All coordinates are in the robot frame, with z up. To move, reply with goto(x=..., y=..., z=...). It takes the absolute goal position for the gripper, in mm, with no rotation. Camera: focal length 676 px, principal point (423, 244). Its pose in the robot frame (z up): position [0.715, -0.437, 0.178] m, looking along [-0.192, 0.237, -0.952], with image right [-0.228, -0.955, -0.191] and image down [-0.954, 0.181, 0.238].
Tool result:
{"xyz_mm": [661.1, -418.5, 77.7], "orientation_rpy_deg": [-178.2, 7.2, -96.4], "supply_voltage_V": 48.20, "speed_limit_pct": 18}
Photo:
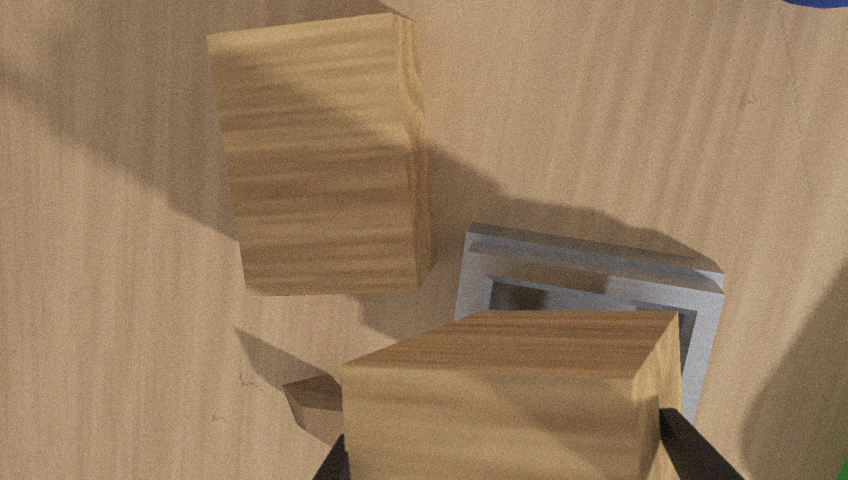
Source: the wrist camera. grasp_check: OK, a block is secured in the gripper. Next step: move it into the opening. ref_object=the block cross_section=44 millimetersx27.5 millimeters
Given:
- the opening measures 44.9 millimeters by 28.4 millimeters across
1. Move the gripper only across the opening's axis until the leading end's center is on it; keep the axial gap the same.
goto(x=661.1, y=-418.5, z=77.7)
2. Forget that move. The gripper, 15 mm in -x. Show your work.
Now at [661.1, -418.5, 77.7]
Move by [-15.0, 0.0, 0.0]
x: 661.1 - 15.0 = 646.1
y: -418.5 + 0.0 = -418.5
z: 77.7 + 0.0 = 77.7
Answer: goto(x=646.1, y=-418.5, z=77.7)
